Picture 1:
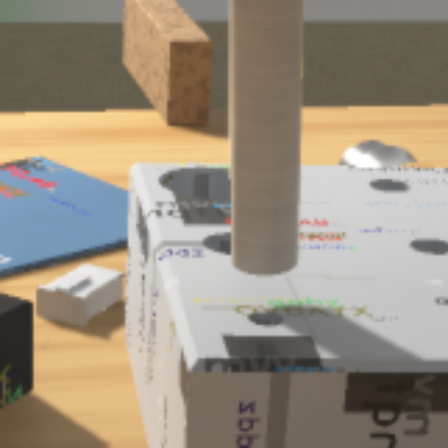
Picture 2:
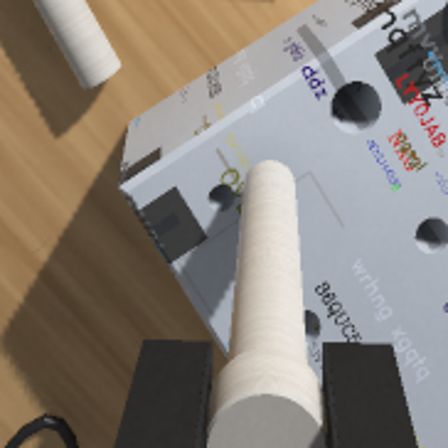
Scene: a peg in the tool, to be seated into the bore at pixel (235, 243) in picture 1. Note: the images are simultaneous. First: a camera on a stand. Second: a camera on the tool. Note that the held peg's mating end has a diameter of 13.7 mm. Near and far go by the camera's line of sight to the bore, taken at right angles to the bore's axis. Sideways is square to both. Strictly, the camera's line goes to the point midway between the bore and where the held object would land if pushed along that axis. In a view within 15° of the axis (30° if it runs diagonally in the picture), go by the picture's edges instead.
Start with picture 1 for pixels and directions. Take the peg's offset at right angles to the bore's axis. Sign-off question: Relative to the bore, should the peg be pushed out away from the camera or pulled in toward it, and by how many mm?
Out away from the camera, 30 mm
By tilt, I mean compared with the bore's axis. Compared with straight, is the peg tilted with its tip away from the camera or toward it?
It's tilted with its tip away from the camera.
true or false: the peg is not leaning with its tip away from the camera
false
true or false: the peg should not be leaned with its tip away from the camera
true
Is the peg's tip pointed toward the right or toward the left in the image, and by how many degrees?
Toward the right, 3°
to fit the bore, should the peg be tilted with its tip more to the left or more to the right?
left
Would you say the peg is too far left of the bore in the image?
No
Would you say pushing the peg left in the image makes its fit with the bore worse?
No
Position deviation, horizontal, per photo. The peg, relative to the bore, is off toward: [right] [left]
Right
